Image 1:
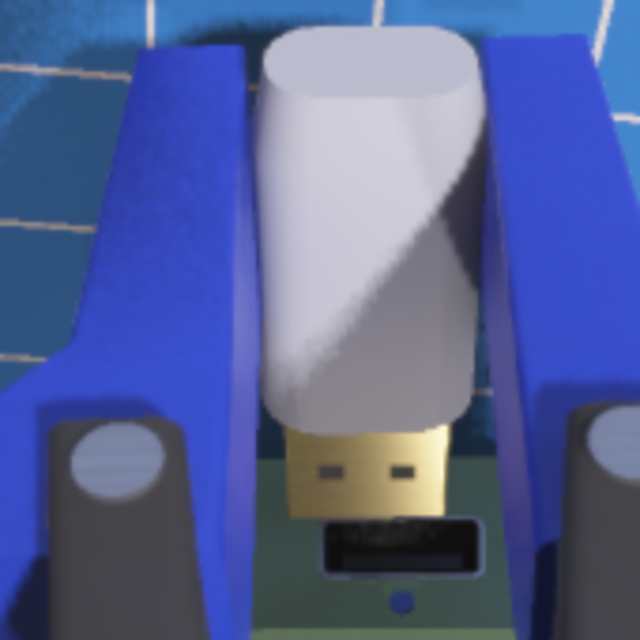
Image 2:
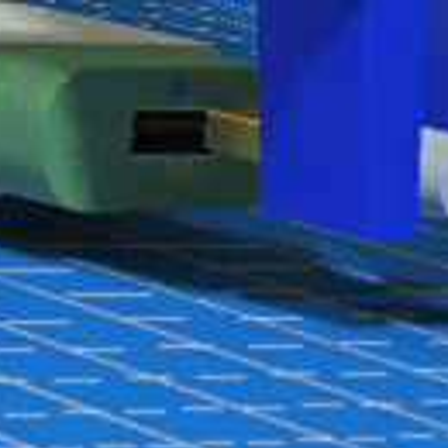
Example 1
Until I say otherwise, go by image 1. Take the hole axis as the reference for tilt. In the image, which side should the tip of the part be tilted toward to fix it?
Right

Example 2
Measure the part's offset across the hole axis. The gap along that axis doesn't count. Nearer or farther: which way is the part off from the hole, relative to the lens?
Nearer

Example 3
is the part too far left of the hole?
yes
